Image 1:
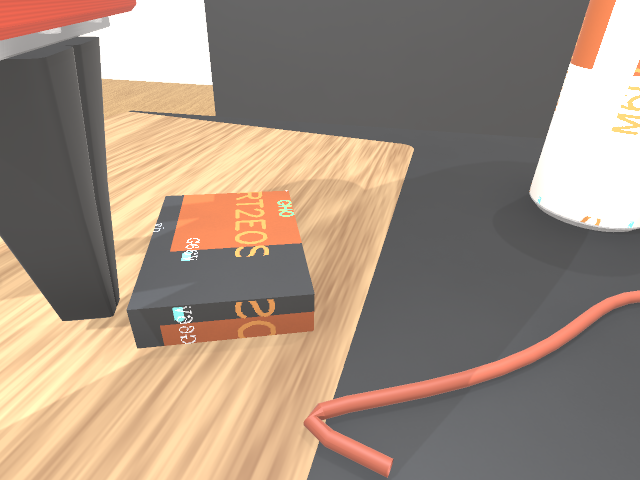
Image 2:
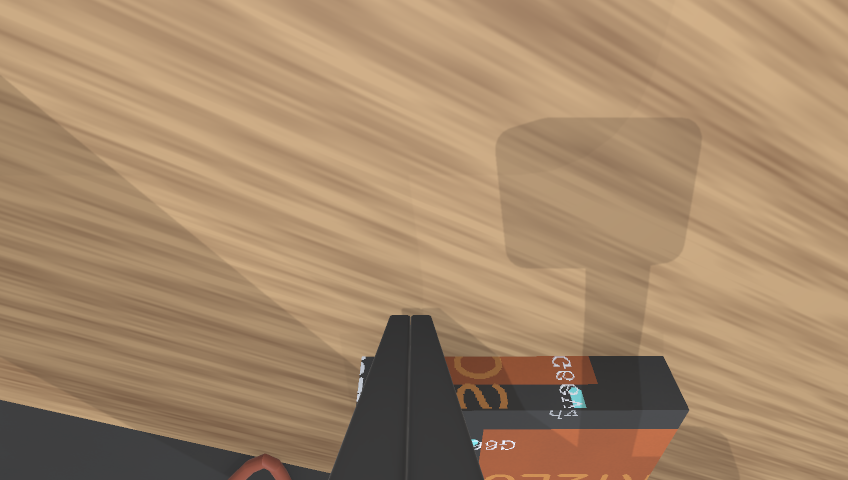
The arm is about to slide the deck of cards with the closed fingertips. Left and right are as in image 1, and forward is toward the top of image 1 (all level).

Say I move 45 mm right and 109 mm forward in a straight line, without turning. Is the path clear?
No
